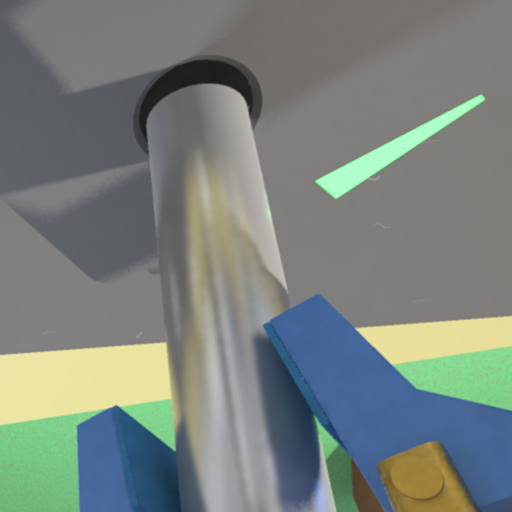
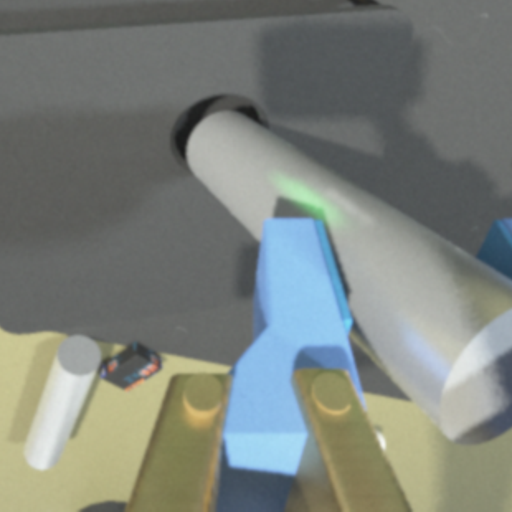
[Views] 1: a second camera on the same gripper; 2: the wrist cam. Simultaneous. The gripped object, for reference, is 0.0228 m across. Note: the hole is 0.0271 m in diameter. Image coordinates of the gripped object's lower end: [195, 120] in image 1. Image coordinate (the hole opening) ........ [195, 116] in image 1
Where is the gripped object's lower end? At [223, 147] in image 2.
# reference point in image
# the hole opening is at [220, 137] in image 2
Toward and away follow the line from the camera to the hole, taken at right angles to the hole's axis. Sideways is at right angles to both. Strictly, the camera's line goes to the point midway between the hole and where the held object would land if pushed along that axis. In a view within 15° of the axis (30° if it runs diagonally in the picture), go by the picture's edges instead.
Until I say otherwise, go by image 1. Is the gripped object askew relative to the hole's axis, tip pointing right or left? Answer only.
Right
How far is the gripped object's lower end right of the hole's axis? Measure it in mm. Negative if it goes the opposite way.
-0.4
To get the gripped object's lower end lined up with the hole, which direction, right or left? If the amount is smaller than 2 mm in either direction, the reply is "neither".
neither
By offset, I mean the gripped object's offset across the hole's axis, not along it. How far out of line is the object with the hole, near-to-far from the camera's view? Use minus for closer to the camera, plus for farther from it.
-1.2 mm
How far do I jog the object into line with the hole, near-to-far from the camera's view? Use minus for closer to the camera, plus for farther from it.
+1.2 mm
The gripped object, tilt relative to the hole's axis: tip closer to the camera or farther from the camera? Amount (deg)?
Closer, 16°
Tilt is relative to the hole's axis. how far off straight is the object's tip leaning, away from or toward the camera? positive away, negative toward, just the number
-16°
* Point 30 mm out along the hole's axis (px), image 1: [222, 187]
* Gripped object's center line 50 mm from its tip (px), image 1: [225, 314]
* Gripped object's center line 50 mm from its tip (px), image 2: [323, 229]
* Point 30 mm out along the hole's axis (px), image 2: [246, 204]
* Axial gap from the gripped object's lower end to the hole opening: 3.7 mm
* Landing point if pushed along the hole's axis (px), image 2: [220, 140]
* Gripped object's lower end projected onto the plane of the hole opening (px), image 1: [192, 112]
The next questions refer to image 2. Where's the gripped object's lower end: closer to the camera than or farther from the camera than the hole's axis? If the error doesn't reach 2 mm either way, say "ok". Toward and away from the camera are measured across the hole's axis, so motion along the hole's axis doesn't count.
ok
